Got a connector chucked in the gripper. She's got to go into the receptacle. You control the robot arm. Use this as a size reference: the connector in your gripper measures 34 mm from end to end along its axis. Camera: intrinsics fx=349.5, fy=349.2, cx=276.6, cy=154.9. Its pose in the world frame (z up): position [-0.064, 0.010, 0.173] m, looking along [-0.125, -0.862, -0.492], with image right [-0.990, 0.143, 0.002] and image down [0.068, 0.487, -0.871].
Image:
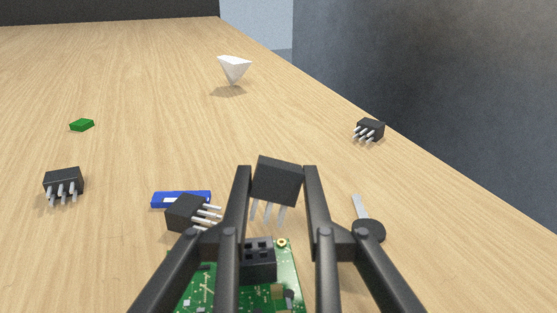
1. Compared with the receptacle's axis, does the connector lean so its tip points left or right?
left
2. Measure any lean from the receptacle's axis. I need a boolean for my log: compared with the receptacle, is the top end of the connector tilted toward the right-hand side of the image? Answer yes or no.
yes
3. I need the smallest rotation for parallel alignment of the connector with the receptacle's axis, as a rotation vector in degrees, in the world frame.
[-13, 17, 0]
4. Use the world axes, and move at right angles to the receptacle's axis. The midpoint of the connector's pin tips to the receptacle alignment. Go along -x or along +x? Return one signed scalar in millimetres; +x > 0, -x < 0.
10.5
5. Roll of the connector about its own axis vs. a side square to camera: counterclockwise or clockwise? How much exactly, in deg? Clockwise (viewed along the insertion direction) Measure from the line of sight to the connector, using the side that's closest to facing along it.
counterclockwise, 7°
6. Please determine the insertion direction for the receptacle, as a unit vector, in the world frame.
[0.00, 0.00, -1.00]
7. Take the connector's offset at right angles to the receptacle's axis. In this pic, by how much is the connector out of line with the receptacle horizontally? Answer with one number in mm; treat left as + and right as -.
-9.9 mm
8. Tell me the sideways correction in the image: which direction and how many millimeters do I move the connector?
Left, 9.9 mm
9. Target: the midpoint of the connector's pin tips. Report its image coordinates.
[265, 220]
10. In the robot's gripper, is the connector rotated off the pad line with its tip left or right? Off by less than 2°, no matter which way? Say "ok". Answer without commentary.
left
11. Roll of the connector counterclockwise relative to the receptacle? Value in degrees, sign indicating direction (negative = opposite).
-8
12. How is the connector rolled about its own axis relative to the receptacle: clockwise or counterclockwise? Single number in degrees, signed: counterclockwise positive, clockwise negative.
-8
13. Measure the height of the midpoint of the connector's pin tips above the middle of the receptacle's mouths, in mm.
12.8 mm
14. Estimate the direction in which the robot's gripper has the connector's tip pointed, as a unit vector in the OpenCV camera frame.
[-0.26, 0.94, 0.24]
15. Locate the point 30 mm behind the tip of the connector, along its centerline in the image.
[279, 171]
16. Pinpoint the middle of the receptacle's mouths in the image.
[248, 250]
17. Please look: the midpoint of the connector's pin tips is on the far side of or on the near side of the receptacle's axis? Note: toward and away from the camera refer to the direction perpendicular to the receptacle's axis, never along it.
far side
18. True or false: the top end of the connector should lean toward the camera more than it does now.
True
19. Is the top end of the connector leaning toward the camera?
No
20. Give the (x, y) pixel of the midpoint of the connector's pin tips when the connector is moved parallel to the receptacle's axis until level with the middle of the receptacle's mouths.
[265, 237]
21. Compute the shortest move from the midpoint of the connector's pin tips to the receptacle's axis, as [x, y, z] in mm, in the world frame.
[10.5, 9.3, 0.0]
